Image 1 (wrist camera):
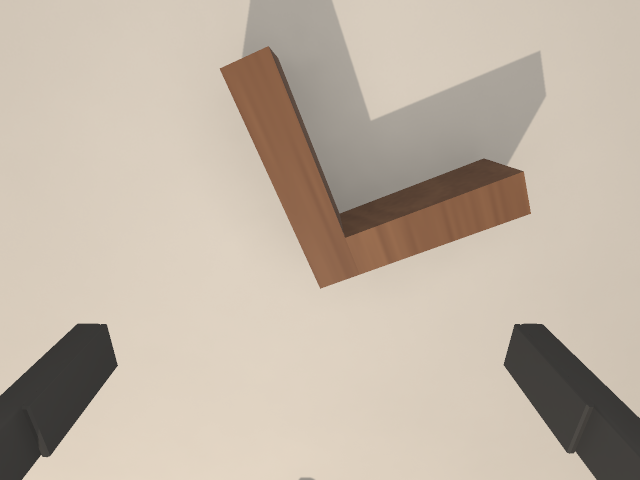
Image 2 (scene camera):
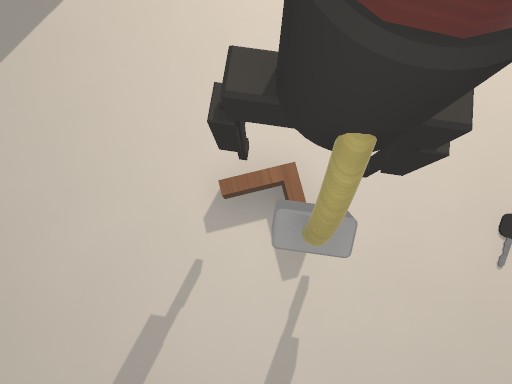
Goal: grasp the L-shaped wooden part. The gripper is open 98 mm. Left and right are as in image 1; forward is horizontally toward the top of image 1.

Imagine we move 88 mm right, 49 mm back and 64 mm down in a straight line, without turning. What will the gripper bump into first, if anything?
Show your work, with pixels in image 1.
Path of the gripper's tip: [312, 344] to [496, 337]
Height above the table: 79 mm to 15 mm
Nothing is in the way.
Answer: Nothing
